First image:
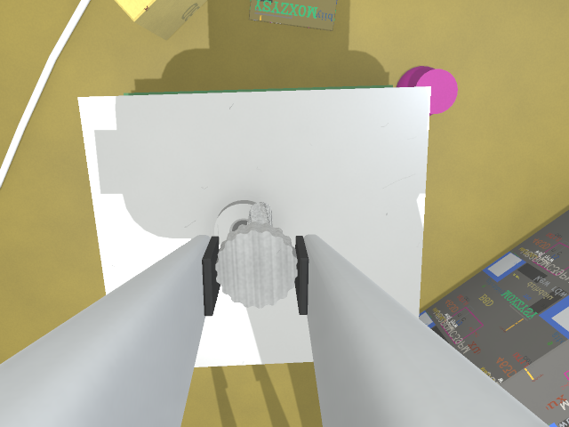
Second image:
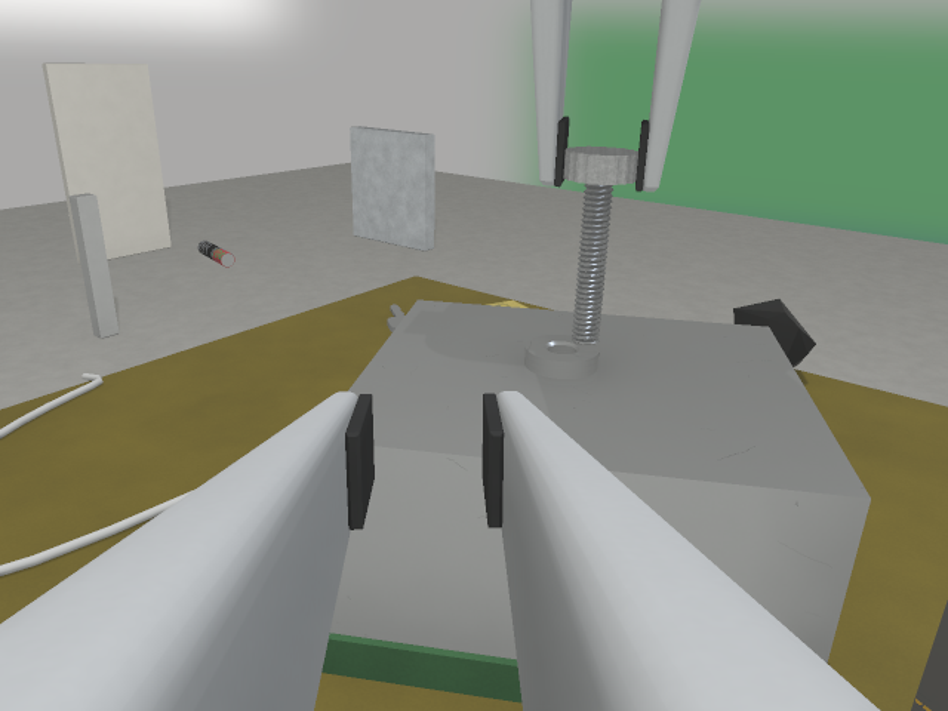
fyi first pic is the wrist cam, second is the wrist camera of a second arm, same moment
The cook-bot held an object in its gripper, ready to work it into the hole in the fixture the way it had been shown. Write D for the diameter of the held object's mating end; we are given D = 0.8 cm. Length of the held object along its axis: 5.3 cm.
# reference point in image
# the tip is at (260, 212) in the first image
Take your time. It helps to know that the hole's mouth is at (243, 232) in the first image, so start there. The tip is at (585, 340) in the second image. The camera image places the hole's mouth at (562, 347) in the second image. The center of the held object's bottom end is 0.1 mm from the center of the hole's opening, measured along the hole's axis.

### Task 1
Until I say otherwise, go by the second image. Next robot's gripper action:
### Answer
Move the object 6.3 mm left and 6.7 mm towards the camera. Then guide it straight in.
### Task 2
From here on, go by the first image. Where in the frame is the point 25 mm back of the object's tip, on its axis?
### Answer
(259, 234)
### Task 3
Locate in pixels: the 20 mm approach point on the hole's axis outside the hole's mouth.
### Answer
(240, 251)
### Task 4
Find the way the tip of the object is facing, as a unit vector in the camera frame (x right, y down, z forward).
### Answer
[-0.04, -0.25, 0.97]
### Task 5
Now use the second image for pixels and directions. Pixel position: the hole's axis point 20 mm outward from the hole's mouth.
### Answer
(567, 278)
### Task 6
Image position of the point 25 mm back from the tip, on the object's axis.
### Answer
(592, 255)
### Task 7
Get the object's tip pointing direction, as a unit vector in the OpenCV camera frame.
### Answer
[-0.03, 0.92, 0.38]
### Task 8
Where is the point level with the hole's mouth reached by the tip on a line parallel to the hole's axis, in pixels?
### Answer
(585, 340)
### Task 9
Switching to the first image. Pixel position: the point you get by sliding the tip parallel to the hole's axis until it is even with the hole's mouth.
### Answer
(260, 212)
